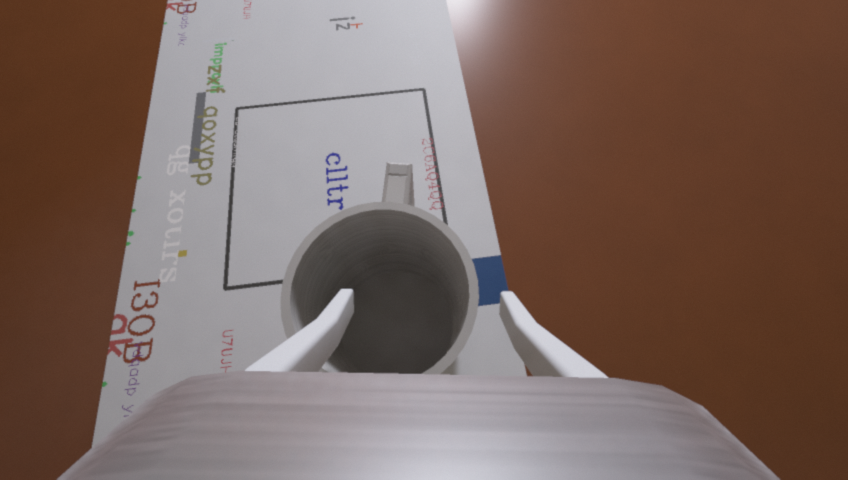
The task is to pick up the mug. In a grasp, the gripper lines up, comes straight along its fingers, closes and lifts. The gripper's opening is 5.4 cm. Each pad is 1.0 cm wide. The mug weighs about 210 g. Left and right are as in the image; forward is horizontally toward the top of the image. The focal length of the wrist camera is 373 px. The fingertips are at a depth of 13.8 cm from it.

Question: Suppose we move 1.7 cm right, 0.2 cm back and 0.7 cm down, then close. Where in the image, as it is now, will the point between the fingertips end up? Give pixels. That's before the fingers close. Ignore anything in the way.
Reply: (469, 311)

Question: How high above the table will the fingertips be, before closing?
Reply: 8.7 cm

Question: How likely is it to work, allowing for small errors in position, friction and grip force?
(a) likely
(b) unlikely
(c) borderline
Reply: a
